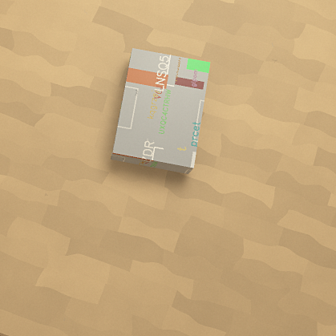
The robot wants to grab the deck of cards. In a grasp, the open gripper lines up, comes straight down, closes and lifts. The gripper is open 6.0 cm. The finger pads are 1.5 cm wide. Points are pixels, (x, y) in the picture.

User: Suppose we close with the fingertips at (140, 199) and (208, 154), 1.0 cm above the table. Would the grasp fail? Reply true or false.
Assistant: true
